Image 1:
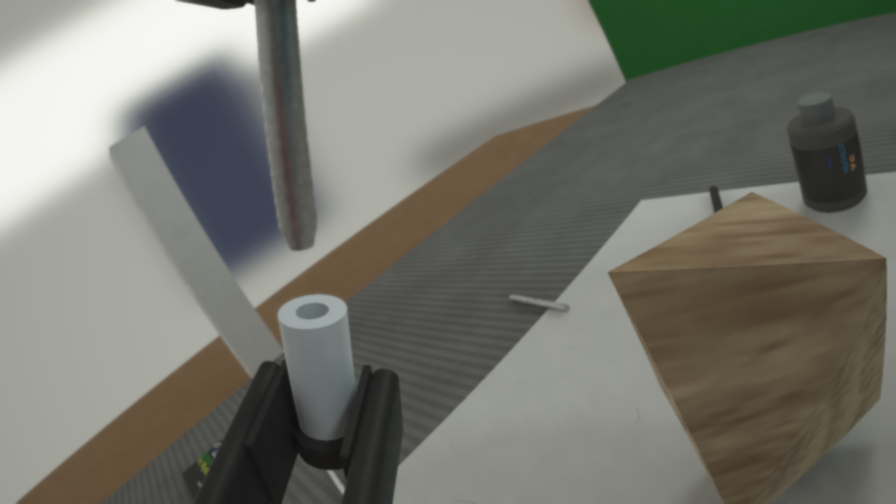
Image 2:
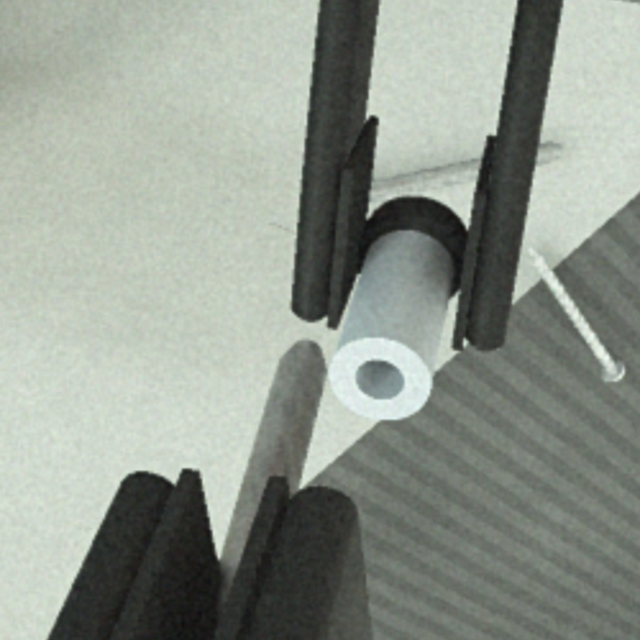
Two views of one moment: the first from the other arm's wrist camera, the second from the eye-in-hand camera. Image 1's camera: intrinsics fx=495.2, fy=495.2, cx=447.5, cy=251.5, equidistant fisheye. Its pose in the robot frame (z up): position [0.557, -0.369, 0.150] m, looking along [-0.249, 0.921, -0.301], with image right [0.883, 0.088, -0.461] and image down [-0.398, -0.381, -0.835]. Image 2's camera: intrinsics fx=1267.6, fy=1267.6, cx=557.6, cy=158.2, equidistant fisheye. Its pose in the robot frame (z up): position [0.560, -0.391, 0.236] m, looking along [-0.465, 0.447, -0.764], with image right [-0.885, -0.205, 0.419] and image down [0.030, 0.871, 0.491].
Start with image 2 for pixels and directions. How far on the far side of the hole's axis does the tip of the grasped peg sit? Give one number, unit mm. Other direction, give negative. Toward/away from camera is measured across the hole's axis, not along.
-15.3
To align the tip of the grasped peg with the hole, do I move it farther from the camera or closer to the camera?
farther
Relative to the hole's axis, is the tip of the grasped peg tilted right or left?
left
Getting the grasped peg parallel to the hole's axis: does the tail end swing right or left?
left
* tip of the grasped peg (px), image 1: (301, 246)
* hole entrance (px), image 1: (312, 310)
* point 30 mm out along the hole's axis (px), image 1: (294, 136)
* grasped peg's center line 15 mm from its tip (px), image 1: (285, 127)
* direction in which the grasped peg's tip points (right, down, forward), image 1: [0.04, 0.92, 0.38]
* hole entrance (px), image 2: (379, 380)
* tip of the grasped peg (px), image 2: (307, 352)
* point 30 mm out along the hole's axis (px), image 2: (333, 557)
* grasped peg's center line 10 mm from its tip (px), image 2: (289, 414)
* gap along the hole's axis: 18.7 mm
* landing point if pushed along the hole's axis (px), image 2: (342, 255)
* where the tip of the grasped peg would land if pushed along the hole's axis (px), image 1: (318, 368)
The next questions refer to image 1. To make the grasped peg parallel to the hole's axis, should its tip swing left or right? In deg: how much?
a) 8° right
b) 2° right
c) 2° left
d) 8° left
c
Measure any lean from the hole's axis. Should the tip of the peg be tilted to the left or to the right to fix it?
The tip should be tilted to the left.
